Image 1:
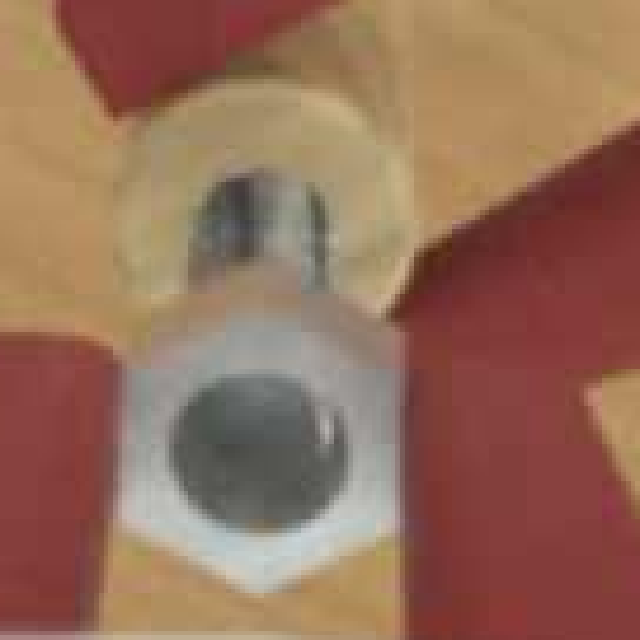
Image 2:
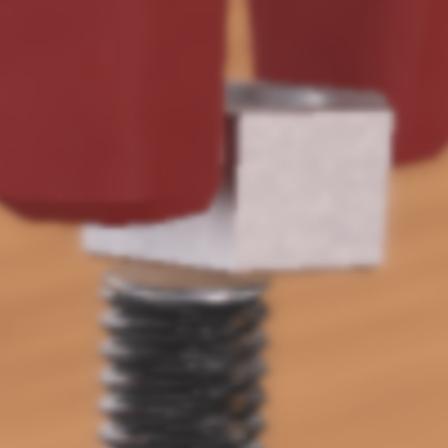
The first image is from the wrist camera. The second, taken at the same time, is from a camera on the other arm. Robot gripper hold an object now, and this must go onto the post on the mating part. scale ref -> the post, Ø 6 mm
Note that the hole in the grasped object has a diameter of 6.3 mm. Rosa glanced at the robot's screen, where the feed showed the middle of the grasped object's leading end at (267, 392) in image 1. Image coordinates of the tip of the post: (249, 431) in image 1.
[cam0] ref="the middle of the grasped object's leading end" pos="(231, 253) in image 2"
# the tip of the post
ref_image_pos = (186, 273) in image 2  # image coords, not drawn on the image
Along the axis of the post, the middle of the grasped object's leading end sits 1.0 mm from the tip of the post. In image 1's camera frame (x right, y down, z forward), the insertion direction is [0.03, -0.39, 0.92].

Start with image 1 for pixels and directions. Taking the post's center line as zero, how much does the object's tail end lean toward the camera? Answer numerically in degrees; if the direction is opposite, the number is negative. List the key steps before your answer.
If it were straight, the object would be seen about 25° from end-on
It's seen about 25° from end-on
Its tail end leans 25 - 25 = 0°
Answer: 0
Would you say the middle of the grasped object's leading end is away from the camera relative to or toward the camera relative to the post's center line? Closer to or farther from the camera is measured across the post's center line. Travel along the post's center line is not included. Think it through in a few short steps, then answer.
Image 1: leading end at (267, 392), post at (249, 431)
Image 2: leading end at (231, 253), post at (186, 273)
Let g be the gap along the axis, d the offset away from image 1's camera, and s the offset to the right in image 1
s ≈ 0.6 mm
In image 1 it looks -1.4 mm out along the axis: 0.43 g + 0.9 d = -1.4
In image 2 it looks 0.7 mm out along the axis: 0.98 g + 0.1 d - 0.15 s = 0.7
Solving: g = 1.0 mm, d = -2.0 mm
Answer: toward
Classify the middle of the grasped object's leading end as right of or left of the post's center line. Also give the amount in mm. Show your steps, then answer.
Leading end at (267, 392), post at (249, 431)
Gap along the axis ≈ 1.0 mm
Pushed straight on, it lands at (267, 380)
Its miss has a component of 15.3 px right
Scale that way ≈ 27.69 px/mm
Offset = 15.3 / 27.69 = 0.6 mm
Answer: right, 0.6 mm
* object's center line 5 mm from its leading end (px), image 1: (259, 453)
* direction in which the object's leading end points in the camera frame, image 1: [0.06, -0.39, 0.92]
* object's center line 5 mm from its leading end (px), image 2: (238, 98)
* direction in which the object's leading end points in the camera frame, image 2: [-0.05, 0.95, 0.30]
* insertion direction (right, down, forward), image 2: [-0.03, 0.94, 0.33]
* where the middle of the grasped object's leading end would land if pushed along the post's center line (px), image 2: (230, 283)
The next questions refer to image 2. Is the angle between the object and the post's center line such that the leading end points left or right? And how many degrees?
left, 1°
